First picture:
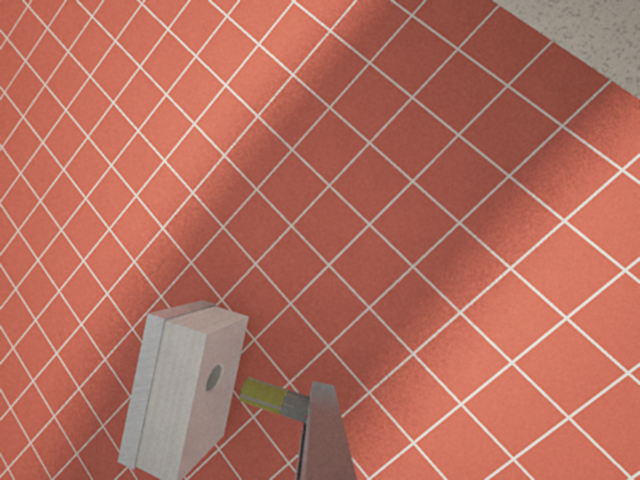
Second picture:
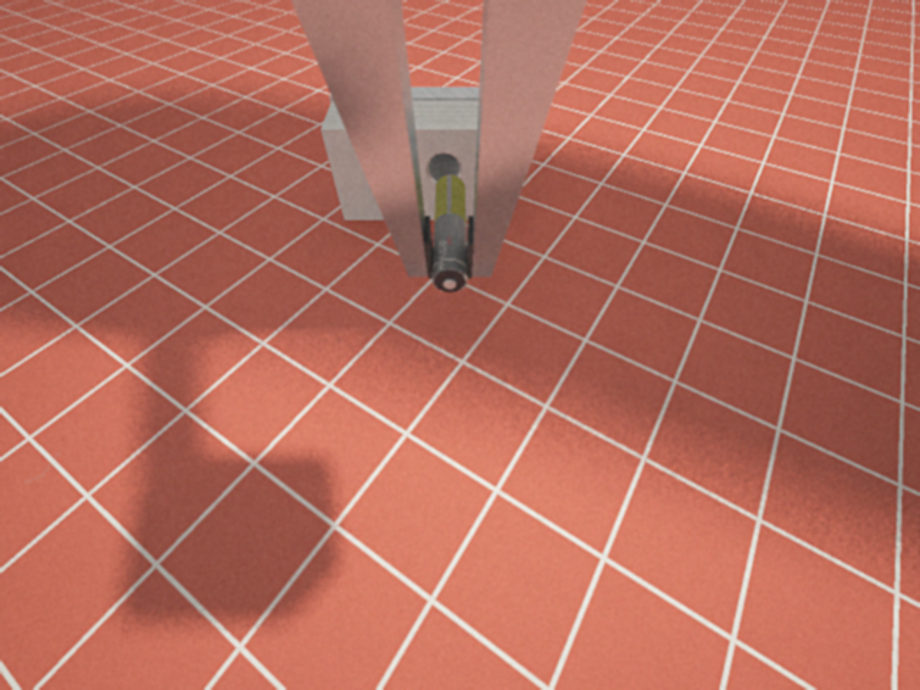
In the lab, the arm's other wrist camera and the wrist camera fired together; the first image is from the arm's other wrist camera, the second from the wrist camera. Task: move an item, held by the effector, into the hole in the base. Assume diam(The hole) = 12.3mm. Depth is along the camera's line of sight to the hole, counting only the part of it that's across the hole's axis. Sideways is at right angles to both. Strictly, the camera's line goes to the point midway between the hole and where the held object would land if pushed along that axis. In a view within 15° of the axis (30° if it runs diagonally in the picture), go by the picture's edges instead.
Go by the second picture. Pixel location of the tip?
(450, 187)
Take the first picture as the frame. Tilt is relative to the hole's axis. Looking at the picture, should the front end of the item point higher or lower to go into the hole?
higher
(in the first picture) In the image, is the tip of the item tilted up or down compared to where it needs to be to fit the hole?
down
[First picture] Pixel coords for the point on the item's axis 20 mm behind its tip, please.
(284, 402)
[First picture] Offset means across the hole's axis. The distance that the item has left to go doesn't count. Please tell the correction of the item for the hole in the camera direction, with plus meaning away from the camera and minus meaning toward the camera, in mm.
+5 mm
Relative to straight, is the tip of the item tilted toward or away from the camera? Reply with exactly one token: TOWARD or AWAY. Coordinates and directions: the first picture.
TOWARD
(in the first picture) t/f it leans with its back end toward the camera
false
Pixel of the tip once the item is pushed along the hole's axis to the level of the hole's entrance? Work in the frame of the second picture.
(451, 159)
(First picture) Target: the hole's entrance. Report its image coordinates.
(215, 378)
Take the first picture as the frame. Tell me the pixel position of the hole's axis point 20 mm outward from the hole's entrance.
(251, 391)
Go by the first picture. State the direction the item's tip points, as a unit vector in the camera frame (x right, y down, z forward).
[-0.96, -0.20, 0.20]
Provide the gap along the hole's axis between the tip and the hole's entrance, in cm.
1.8
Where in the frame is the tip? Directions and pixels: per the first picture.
(244, 388)
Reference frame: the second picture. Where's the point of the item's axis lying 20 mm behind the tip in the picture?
(450, 226)
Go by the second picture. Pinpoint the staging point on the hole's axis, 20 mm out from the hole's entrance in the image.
(442, 201)
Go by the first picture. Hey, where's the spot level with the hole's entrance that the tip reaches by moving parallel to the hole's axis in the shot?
(211, 376)
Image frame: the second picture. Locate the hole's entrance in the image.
(444, 169)
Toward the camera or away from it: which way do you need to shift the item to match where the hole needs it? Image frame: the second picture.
Away
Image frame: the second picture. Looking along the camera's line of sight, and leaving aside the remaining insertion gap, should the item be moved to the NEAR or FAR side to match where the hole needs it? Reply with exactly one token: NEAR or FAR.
FAR
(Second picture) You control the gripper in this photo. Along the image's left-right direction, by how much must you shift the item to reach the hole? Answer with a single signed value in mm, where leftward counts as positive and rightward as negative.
+3 mm
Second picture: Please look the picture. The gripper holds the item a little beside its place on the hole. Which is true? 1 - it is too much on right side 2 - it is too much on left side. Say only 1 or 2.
1
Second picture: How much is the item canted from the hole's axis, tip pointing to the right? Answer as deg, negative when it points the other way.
-1
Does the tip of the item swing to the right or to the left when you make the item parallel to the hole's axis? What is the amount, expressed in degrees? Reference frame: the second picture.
1 deg right
